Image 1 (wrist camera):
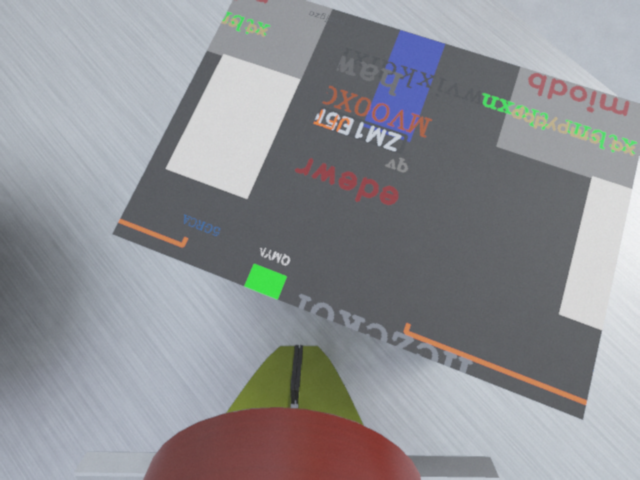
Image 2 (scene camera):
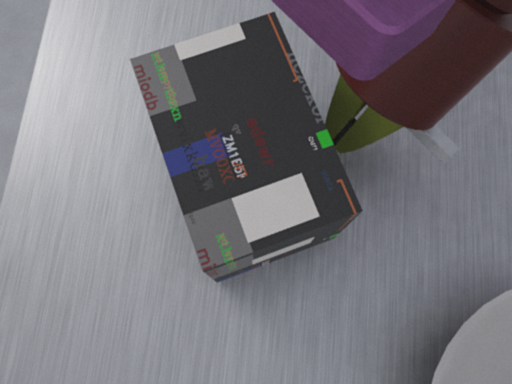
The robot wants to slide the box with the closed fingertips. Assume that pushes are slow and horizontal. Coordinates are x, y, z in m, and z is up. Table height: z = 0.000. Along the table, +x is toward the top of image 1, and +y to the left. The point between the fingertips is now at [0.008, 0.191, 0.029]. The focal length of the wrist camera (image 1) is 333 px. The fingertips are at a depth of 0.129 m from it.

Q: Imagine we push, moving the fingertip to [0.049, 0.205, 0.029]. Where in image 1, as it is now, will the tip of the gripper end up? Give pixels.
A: [267, 249]

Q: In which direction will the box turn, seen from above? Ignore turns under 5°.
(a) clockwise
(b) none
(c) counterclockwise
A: a
